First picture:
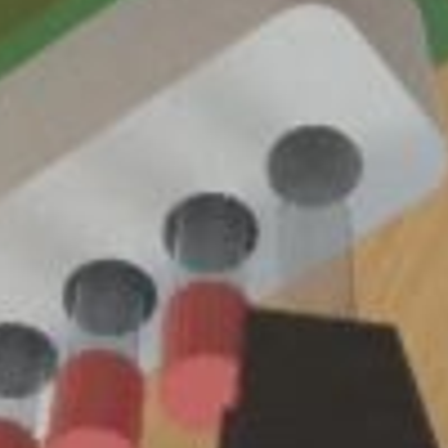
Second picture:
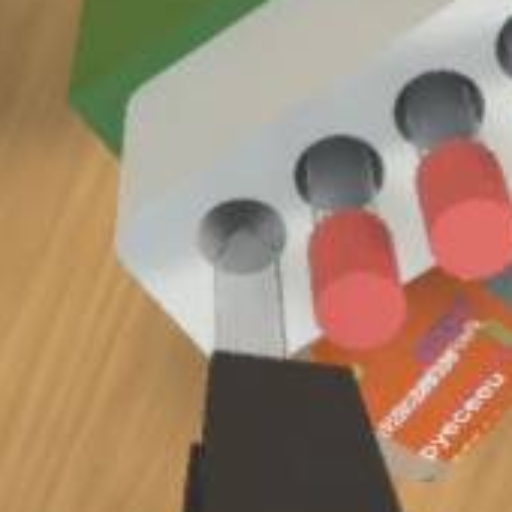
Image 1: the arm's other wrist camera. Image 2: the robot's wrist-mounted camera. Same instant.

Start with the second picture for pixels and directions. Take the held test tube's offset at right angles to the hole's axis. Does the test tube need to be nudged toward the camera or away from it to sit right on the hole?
Away from it
